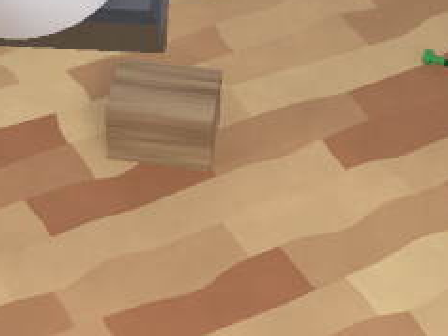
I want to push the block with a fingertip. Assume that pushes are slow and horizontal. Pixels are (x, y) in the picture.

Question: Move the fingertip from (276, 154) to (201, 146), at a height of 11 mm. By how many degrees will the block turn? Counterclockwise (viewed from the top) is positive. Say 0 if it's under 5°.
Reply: -17
